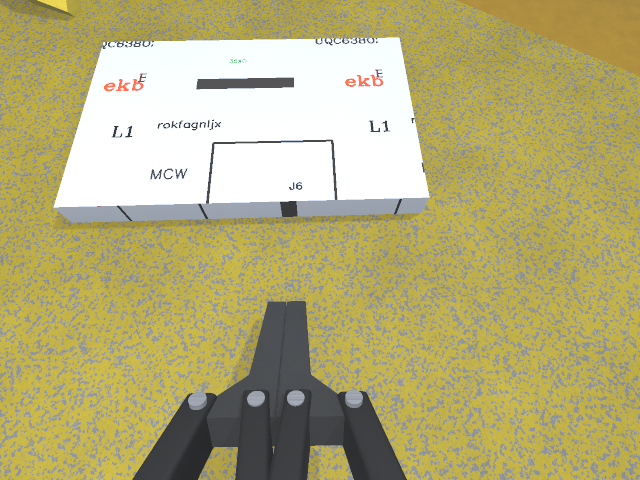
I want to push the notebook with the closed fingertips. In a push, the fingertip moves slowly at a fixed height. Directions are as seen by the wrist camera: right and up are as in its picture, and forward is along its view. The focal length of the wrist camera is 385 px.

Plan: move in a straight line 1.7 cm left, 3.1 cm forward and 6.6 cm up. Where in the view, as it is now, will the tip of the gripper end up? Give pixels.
(256, 154)

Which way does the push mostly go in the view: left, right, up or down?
up

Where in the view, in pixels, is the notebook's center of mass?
(251, 121)

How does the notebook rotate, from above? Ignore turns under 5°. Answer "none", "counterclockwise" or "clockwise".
none
